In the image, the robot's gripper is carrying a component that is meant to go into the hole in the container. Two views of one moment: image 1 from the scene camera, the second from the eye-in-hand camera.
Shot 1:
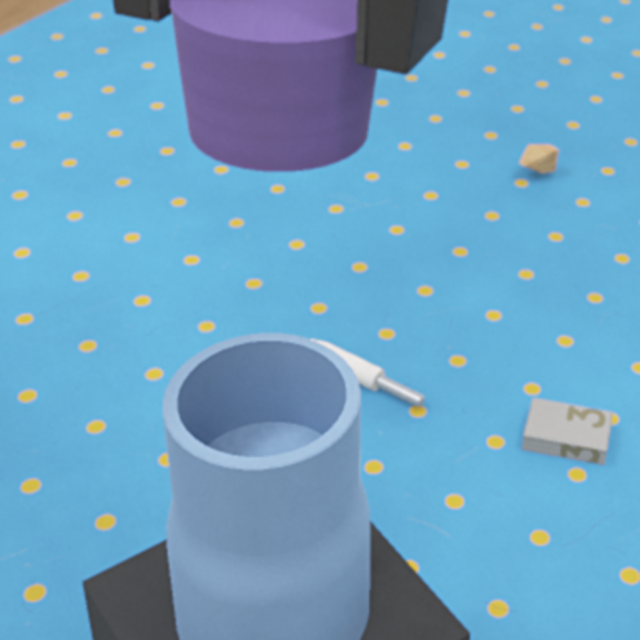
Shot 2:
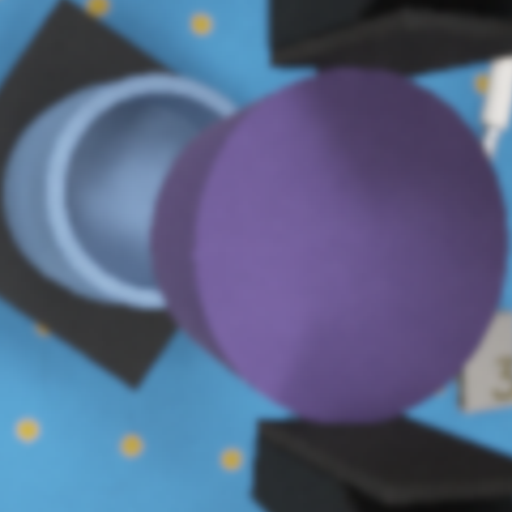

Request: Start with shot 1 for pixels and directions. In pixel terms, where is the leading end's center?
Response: (279, 129)
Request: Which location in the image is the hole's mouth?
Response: (262, 395)
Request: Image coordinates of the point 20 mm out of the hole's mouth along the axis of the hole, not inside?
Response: (258, 320)
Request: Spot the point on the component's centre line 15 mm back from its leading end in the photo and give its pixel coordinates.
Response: (279, 51)
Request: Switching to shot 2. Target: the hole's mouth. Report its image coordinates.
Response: (161, 191)
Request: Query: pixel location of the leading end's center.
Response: (274, 238)
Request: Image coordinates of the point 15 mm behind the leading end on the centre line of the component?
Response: (324, 243)
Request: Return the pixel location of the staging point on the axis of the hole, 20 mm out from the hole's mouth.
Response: (187, 190)
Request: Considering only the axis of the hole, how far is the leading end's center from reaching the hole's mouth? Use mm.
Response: 65 mm
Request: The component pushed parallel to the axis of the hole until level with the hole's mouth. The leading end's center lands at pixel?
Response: (163, 226)
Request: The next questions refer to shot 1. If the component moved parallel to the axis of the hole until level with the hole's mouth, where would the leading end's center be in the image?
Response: (290, 401)
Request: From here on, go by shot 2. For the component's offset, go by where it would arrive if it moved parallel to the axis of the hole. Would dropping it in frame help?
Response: No
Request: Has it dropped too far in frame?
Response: Yes
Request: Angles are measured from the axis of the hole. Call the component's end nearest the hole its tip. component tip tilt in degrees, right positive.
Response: -4
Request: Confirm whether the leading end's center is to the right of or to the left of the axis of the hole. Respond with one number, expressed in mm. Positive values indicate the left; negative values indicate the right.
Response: 0
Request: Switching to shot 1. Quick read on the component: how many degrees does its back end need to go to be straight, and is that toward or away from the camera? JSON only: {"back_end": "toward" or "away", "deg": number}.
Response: {"back_end": "toward", "deg": 4}
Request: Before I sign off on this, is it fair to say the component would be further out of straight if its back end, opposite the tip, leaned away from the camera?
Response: Yes
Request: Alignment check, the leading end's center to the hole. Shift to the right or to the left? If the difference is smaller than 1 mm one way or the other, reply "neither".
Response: left
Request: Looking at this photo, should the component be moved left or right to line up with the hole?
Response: It should be moved left.
